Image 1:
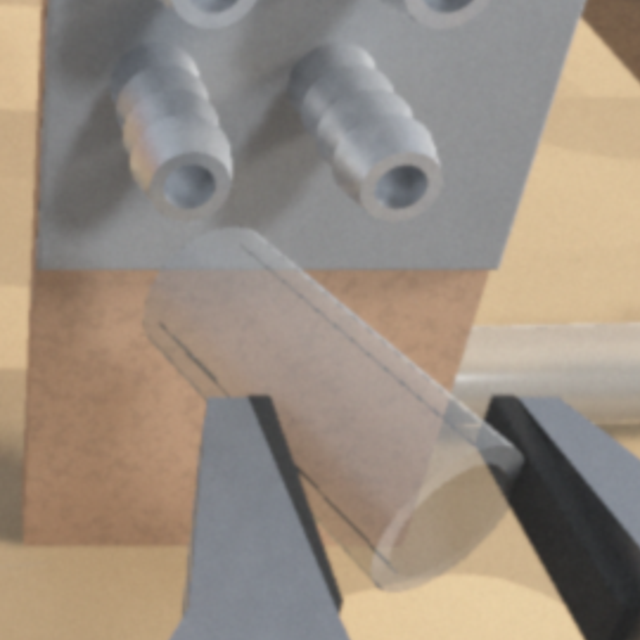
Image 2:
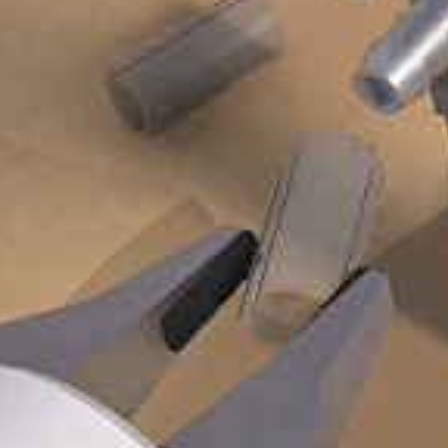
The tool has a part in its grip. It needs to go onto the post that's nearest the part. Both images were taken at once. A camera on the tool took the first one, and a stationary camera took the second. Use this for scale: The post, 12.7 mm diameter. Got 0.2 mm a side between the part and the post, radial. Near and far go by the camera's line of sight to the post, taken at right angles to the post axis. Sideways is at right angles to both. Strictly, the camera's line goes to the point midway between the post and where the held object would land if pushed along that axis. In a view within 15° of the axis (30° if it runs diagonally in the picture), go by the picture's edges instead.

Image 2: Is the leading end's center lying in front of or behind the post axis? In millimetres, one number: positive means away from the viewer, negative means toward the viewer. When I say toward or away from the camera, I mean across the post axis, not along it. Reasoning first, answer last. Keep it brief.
Image 2: leading end at [333, 165], post at [376, 91]
Image 1: leading end at [205, 289], post at [189, 187]
Let g be the gap along the axis, d the offset away from image 2's camera, and s the offset to the right in image 2
s ≈ 3.2 mm
In image 2 it looks 13.6 mm out along the axis: 0.83 g + 0.56 d = 13.6
In image 1 it looks -2.0 mm across the axis (right is positive): -0.89 d + 0.45 s = -2.0
Solving: g = 13.8 mm, d = 3.9 mm
=> 3.9
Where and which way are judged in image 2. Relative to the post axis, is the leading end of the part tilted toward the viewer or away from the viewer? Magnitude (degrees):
away, 16°
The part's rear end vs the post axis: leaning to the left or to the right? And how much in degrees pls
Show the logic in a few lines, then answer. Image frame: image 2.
Leading end at [333, 165]
30 mm back along its center line: [298, 294]
If it were straight, that would be at [224, 282]
The difference has a component of 62.1 px to the right
At about 6.23 px/mm, that's 62.1 / 6.23 = 10.0 mm
Its rear end leans asin(10.0 / 30) = 19° that way, so its leading end points to the left
=> right, 19°
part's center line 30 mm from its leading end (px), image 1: [400, 474]
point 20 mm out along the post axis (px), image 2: [306, 165]
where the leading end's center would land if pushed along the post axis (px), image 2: [381, 114]
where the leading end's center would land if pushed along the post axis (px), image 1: [184, 222]
